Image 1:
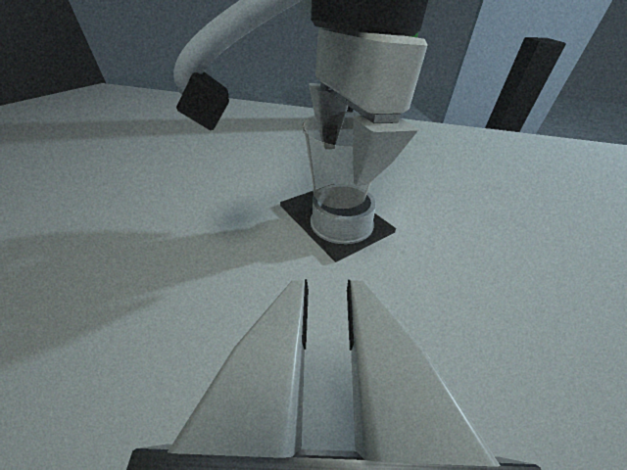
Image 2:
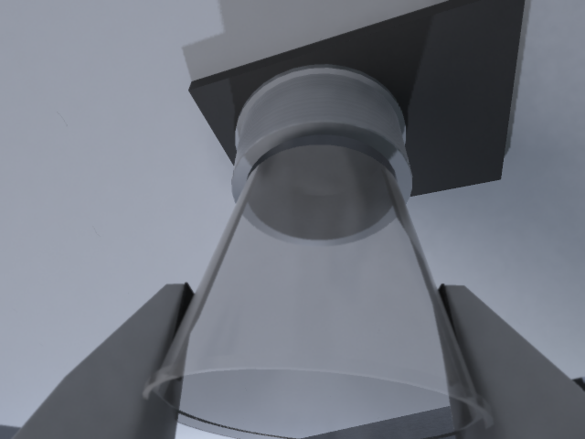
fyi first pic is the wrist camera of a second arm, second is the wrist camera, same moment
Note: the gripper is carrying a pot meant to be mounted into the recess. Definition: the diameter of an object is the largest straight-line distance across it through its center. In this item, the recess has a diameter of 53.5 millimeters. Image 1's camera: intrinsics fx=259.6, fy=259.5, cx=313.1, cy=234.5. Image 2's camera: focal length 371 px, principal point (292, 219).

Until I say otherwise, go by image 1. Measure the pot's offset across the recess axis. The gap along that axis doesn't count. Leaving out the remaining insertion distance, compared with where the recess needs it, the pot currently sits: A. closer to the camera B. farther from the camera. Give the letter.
A

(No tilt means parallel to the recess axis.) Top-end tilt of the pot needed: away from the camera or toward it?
The top end needs tilting 2.6° away from the camera.

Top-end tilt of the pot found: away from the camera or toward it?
The top end is tilted 2.6° toward the camera.

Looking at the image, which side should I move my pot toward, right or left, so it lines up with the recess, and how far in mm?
Right, 5 mm

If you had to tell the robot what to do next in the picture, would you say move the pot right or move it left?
I'd say move it right.
